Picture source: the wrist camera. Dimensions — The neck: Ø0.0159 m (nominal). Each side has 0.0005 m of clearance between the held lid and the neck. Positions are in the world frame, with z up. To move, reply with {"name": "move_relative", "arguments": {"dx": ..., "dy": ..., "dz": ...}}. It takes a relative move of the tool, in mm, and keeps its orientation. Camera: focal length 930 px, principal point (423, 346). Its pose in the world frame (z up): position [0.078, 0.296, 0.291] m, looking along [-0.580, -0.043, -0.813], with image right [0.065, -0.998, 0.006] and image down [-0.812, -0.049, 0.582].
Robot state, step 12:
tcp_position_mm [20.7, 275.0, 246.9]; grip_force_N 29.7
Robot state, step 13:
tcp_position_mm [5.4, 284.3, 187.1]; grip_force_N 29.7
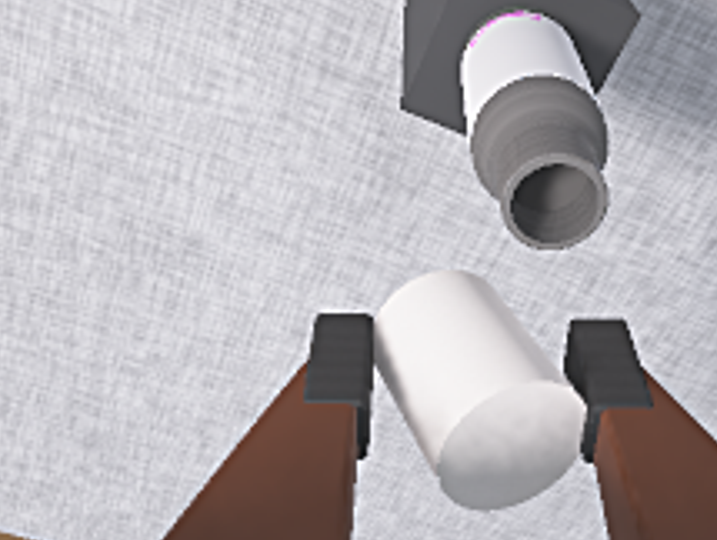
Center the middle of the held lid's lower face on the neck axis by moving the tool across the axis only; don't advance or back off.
{"name": "move_relative", "arguments": {"dx": 13.0, "dy": -16.7, "dz": 0.0}}

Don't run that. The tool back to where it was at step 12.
{"name": "move_relative", "arguments": {"dx": 15.3, "dy": -9.3, "dz": 59.8}}
